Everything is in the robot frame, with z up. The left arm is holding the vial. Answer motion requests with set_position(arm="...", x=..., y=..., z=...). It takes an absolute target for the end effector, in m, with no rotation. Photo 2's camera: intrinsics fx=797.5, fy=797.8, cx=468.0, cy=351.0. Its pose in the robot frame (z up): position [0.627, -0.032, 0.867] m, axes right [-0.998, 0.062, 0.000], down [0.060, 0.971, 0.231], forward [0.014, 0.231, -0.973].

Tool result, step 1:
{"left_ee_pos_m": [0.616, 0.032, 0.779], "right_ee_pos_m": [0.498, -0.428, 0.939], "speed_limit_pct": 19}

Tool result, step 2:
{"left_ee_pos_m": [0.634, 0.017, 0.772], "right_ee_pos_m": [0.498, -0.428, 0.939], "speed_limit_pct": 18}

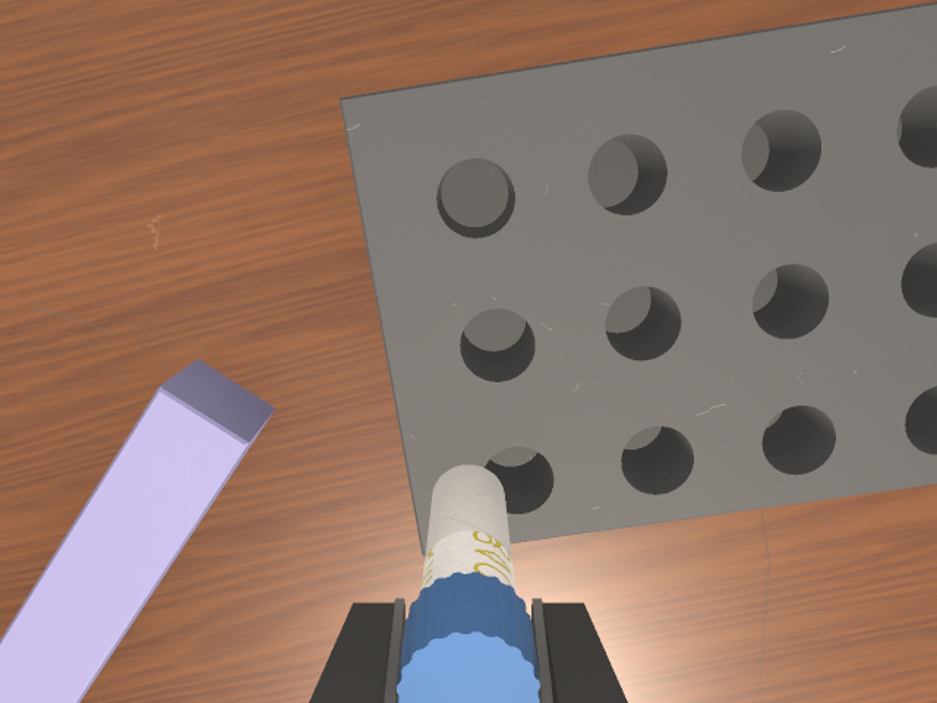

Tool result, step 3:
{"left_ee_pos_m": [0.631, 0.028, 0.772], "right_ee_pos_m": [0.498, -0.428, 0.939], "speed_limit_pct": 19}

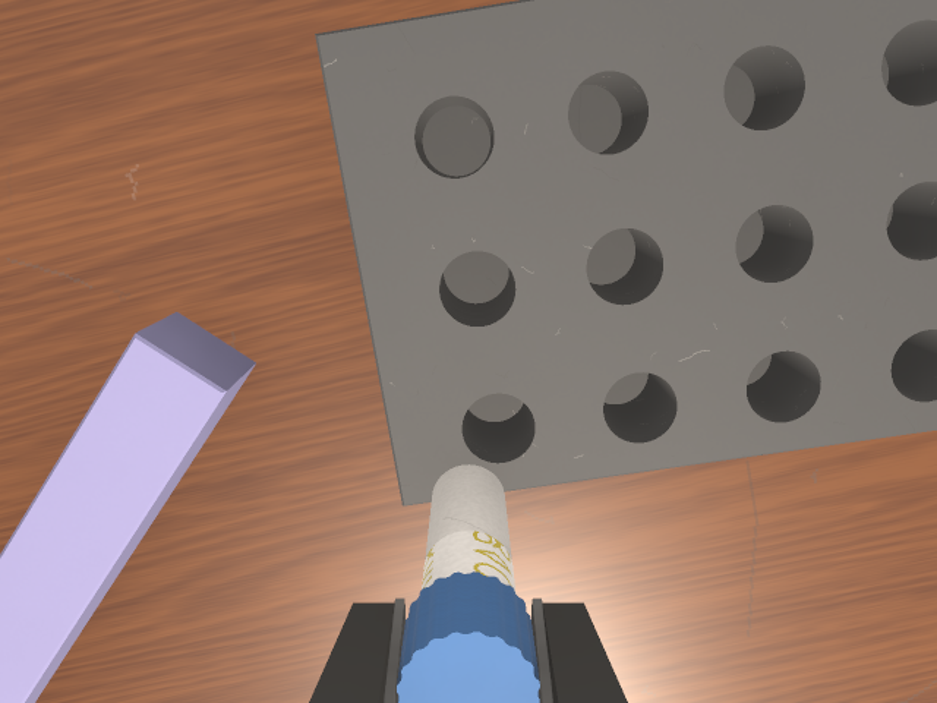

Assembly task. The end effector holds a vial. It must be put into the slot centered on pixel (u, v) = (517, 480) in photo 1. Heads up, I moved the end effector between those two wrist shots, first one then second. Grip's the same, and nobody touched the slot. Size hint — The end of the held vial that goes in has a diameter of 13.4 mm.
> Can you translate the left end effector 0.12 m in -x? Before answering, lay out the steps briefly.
Now at [0.631, 0.028, 0.772]
Move by [-0.120, 0.000, 0.000]
x: 0.631 - 0.120 = 0.511
y: 0.028 + 0.000 = 0.028
z: 0.772 + 0.000 = 0.772
Final answer: set_position(arm="left", x=0.511, y=0.028, z=0.772)
